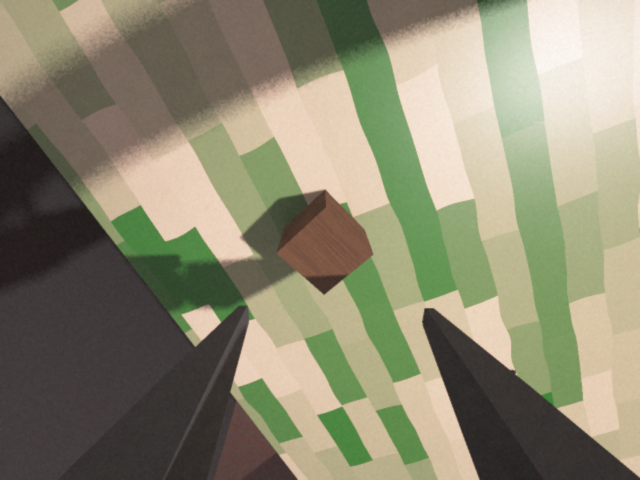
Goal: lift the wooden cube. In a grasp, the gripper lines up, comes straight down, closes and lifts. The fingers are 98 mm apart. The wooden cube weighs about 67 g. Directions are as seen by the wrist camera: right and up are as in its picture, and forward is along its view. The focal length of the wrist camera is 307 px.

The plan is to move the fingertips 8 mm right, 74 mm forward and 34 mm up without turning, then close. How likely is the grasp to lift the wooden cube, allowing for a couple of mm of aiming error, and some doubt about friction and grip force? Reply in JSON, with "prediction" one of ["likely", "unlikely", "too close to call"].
{"prediction": "too close to call"}
